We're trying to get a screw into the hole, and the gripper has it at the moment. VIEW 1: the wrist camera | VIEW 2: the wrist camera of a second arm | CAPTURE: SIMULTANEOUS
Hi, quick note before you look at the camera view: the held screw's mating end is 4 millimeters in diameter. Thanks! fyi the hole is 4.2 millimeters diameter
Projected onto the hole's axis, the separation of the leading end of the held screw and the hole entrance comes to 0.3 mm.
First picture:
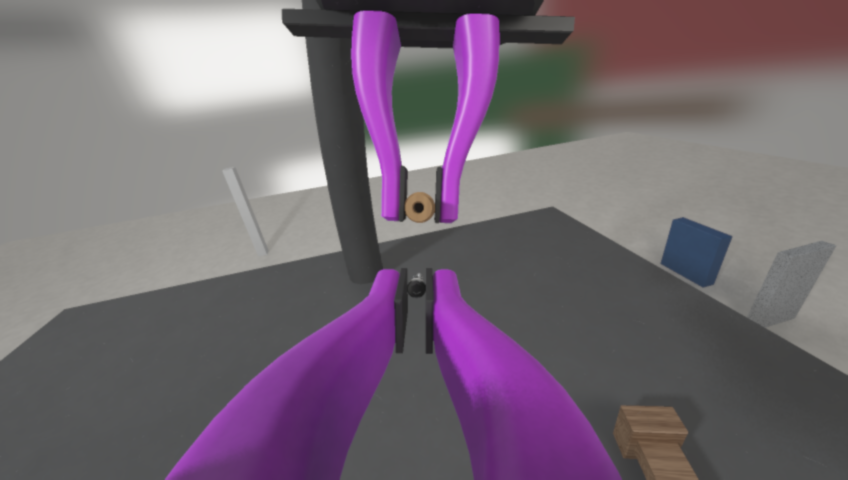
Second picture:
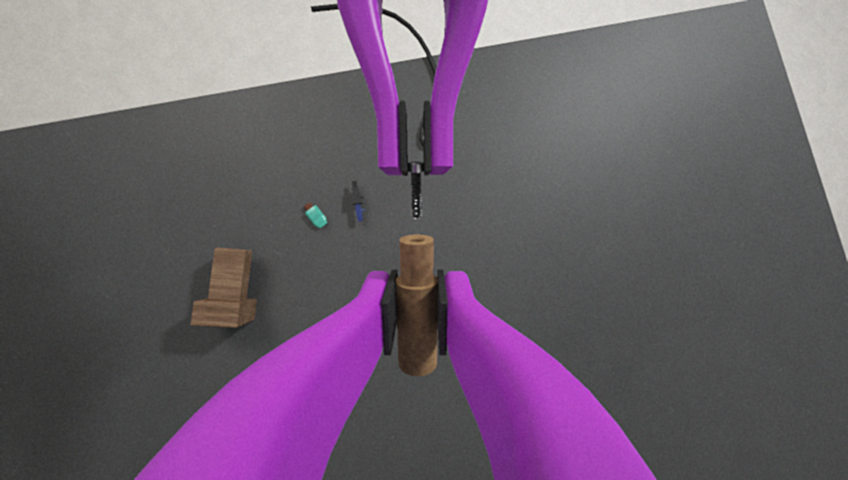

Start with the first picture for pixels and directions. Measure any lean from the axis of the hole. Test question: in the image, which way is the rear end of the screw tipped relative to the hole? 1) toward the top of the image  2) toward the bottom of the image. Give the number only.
1
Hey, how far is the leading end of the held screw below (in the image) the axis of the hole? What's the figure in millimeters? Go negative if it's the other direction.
27.0
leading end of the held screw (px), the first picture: [418, 278]
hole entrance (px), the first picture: [418, 207]
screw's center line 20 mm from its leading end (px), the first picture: [416, 288]
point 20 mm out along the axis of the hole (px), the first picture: [416, 208]
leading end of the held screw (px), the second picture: [416, 217]
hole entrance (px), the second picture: [416, 239]
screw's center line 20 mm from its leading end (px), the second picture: [415, 163]
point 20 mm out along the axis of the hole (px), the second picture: [415, 170]
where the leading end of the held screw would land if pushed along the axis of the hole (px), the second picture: [416, 218]
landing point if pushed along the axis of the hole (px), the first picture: [418, 278]
